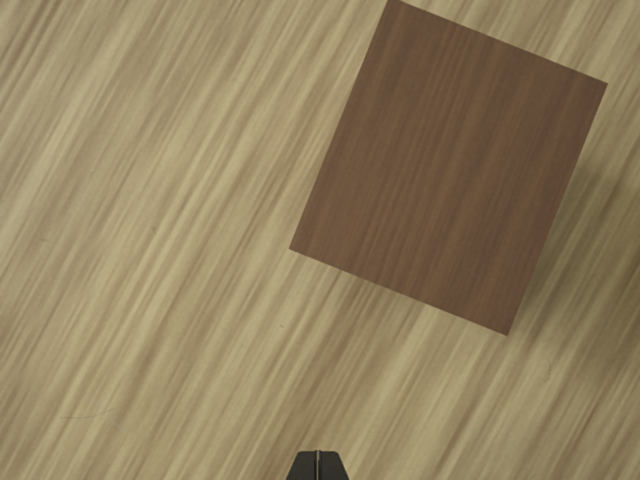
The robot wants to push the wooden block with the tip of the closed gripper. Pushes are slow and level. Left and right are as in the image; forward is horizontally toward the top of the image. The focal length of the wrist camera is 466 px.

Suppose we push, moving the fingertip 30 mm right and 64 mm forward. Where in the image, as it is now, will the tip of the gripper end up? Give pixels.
[433, 209]

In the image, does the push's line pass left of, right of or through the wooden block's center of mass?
Right of it

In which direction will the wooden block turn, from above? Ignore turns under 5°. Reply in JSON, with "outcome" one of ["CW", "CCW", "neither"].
{"outcome": "CCW"}

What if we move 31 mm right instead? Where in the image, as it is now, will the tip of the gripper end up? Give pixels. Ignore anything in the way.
[437, 456]

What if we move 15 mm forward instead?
[317, 399]
